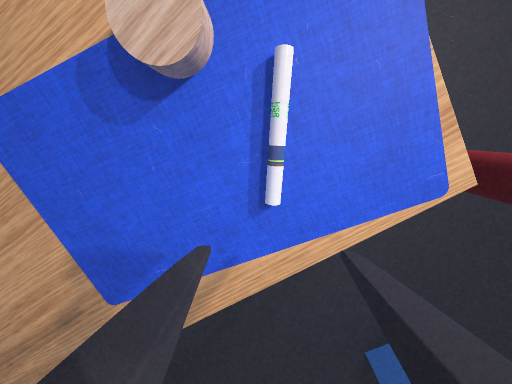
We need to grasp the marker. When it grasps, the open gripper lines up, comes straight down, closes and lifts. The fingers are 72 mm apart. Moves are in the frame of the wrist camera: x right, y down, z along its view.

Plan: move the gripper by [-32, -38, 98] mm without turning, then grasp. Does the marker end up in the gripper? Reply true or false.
false

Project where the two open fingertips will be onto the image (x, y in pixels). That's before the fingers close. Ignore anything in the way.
[202, 186] and [270, 188]

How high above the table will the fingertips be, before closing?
4 mm
